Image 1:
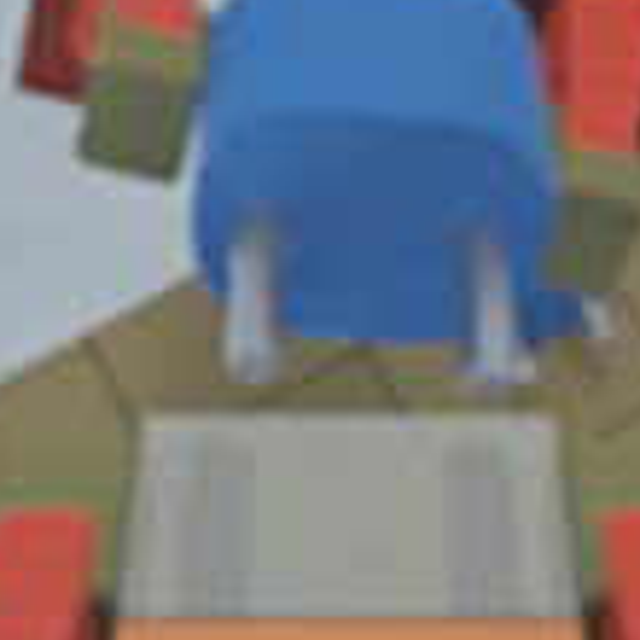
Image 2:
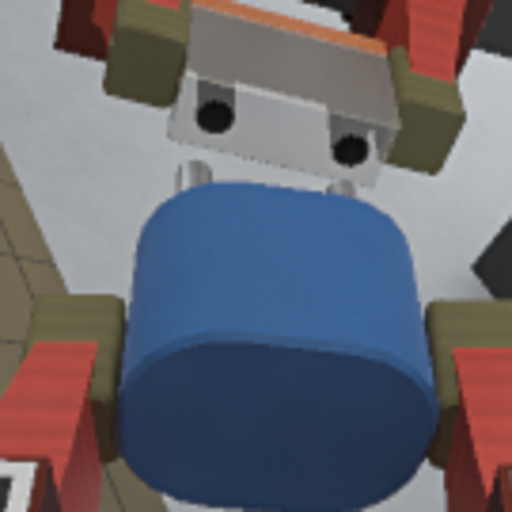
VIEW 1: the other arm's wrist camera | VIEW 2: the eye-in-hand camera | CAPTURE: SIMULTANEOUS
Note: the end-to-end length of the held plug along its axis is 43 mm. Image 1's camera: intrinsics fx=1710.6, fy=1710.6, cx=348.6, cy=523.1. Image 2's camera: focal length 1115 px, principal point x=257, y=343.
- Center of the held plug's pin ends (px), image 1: x=373, y=377
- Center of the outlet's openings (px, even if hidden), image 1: x=349, y=462
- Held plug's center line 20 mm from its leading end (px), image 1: x=371, y=223
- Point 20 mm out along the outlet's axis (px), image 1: x=349, y=292
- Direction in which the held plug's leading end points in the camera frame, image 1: [0.00, 0.73, -0.69]
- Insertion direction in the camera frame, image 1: [0.00, 0.73, -0.69]
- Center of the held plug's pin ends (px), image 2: x=268, y=181
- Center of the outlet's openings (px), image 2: x=283, y=134
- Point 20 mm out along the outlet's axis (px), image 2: x=287, y=225
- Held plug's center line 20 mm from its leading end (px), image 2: x=271, y=283
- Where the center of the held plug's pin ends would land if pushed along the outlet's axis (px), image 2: x=267, y=136
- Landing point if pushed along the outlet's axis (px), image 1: x=375, y=471
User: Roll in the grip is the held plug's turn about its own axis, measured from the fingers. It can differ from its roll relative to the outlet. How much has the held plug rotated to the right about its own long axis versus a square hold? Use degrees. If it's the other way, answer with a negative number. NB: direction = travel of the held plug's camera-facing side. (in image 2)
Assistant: 9
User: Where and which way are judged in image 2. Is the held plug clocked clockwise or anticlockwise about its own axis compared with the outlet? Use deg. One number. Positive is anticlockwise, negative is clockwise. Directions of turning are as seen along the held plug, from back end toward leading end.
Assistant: 7
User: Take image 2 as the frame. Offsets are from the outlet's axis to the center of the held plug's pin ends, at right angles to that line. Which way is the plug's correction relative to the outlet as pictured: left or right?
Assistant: Right
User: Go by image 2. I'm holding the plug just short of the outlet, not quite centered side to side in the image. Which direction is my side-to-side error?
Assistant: Leftward.
